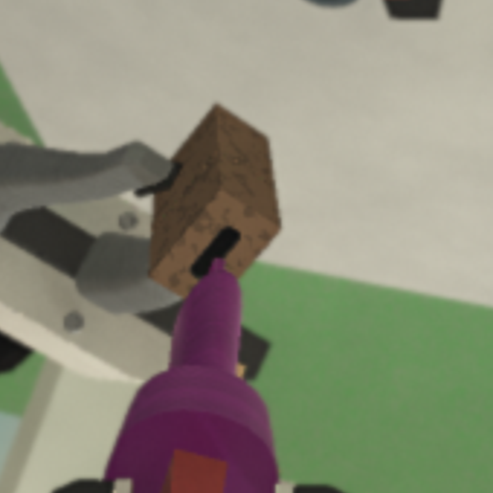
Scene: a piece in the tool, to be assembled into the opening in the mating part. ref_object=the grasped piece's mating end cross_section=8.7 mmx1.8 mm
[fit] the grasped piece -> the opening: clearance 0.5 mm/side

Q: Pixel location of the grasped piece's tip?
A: [212, 283]
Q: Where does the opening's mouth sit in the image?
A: [214, 253]
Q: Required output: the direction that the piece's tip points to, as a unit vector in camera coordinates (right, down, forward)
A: [-0.01, -0.29, 0.96]
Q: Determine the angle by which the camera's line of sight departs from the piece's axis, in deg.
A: 30.1
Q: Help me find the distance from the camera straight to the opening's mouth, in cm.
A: 17.6 cm
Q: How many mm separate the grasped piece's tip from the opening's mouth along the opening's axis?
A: 10.5 mm
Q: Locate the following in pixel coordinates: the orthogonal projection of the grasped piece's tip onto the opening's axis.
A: [216, 292]
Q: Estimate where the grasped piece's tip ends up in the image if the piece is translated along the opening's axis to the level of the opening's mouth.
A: [210, 244]
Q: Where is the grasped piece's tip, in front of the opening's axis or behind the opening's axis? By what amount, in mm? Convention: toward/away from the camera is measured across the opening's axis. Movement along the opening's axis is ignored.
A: 1.7 mm in front
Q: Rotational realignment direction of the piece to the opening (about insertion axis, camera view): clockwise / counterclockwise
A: clockwise
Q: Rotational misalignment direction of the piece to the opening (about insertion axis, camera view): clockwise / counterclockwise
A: counterclockwise
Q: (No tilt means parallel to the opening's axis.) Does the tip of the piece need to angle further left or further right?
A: Further left
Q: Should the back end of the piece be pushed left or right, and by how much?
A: Right, 4.4°
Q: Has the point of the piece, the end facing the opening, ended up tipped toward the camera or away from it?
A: Away from it
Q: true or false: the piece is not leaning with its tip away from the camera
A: false
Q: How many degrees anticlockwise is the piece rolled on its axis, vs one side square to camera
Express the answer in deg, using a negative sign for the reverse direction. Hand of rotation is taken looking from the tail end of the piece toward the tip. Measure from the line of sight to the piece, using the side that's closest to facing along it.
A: -10.3
